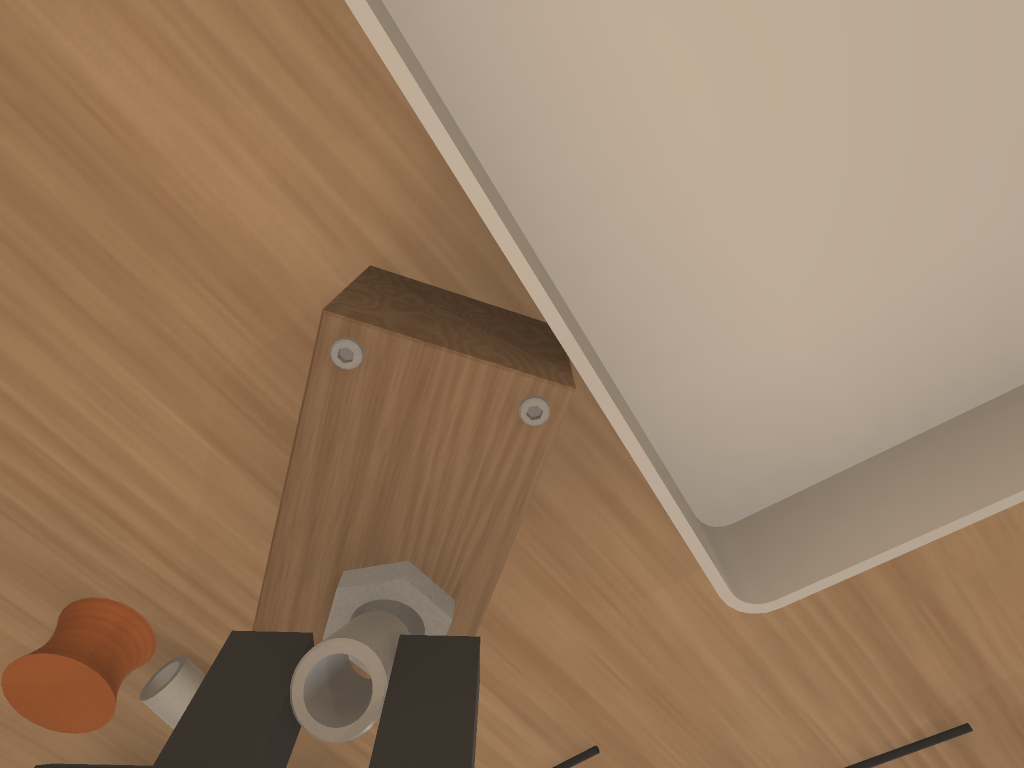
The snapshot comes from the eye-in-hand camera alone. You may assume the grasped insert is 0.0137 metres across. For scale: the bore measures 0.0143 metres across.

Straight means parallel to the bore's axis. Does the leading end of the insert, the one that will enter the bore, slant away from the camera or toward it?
away
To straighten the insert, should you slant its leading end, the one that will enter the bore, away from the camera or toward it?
toward
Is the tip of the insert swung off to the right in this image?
Yes.
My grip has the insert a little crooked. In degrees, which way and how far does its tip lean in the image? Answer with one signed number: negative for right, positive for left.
-8°
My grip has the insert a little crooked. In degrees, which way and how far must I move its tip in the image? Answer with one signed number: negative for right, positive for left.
8°
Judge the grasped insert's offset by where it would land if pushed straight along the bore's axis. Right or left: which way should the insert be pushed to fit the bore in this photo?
It should be pushed to the right.
